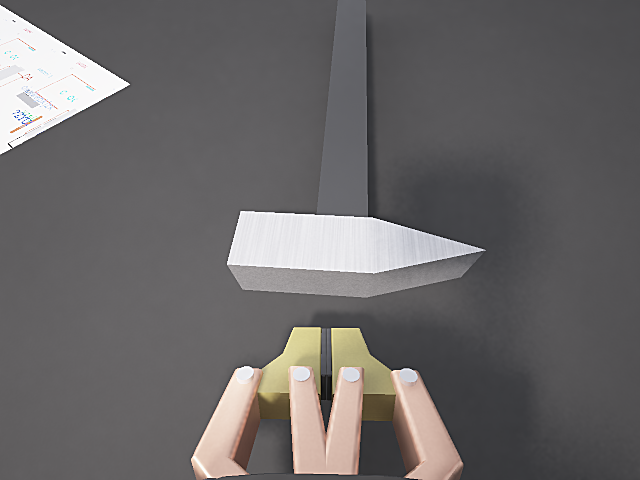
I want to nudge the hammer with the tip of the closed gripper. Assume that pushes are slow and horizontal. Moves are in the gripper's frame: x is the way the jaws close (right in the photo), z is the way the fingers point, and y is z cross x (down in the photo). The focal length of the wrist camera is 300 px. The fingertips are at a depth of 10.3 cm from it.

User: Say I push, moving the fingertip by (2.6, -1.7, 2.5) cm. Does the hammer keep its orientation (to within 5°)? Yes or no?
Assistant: No

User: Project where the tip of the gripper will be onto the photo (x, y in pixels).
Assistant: (393, 261)
